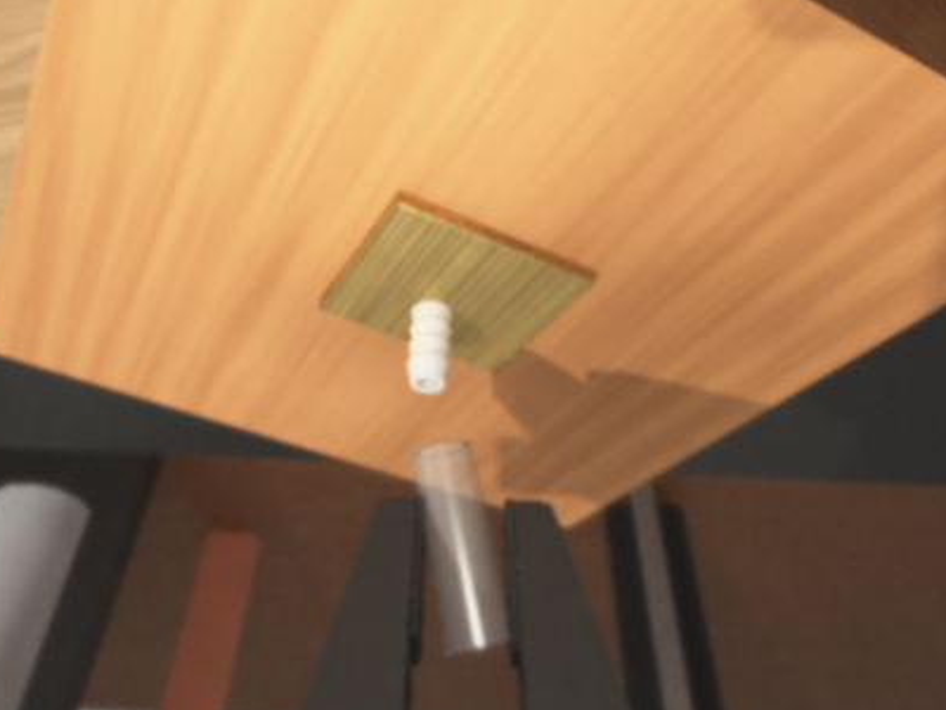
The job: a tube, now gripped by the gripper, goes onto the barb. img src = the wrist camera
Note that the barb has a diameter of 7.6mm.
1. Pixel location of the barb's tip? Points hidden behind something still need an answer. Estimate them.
(427, 383)
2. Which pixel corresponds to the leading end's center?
(441, 449)
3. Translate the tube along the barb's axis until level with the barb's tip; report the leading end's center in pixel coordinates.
(443, 403)
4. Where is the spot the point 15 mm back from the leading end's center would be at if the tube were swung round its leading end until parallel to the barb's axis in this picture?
(437, 543)
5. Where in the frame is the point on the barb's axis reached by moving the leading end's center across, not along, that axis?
(424, 429)
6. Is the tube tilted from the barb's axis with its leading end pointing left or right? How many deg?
15° left
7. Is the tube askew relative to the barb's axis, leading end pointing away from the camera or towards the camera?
towards
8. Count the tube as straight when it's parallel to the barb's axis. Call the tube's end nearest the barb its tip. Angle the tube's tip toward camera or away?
away
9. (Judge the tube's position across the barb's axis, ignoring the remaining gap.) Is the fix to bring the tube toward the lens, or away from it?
Toward the lens, 6.3 mm.
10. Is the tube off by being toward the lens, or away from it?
Away from the lens, 6.3 mm.
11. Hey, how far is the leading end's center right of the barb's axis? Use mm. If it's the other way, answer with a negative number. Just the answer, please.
+3.1
